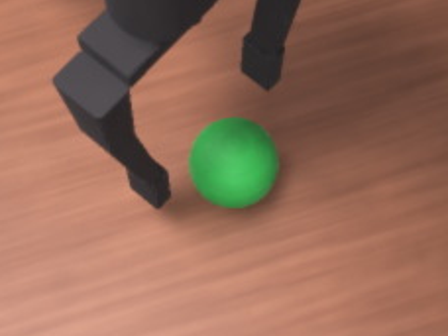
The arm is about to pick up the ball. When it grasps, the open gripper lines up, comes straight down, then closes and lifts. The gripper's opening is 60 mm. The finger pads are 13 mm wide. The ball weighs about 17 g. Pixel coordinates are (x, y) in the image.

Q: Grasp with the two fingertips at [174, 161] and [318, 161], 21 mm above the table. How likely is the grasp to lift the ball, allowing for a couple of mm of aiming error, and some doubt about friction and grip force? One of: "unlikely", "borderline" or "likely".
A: likely
